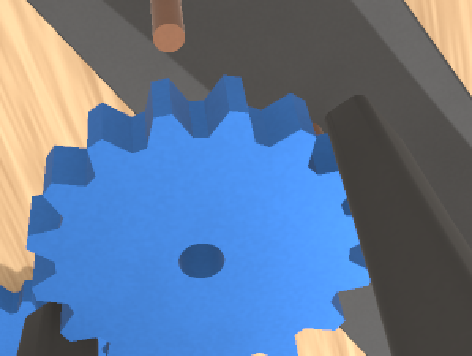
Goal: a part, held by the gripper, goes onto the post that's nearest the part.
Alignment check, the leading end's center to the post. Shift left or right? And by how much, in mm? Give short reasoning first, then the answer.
Leading end at (197, 221), post at (168, 38)
Gap along the axis ≈ 50.6 mm
Pushed straight on, it lands at (176, 42)
Its miss has a component of 7.3 px right
Scale that way ≈ 5.78 px/mm
Offset = 7.3 / 5.78 = 1.3 mm
Answer: 1.3 mm left

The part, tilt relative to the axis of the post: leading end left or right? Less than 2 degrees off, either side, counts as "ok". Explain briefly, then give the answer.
Leading end at (197, 221)
10 mm back along its center line: (202, 270)
If it were straight, that would be at (202, 270)
The difference has a component of 0.0 px right
At about 8.07 px/mm, that's 0.0 / 8.07 = 0.0 mm
Its tail end leans asin(0.0 / 10) = 0° that way
Answer: ok

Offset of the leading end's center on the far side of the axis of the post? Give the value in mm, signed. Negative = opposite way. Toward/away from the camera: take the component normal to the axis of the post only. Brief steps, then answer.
Leading end at (197, 221), post at (168, 38)
Gap along the axis ≈ 50.6 mm
Pushed straight on, it lands at (176, 42)
Its miss has a component of 5.3 px farther from the camera
Scale that way ≈ 5.19 px/mm
Offset = 5.3 / 5.19 = 1.0 mm
Answer: +1.0
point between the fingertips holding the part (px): (200, 232)
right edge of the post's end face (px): (184, 36)
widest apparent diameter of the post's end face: 32 px
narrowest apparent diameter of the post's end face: 29 px
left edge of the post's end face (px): (153, 40)
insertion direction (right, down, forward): [0.00, -0.61, 0.79]
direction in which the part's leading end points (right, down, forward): [0.00, -0.61, 0.79]
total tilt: 0 degrees
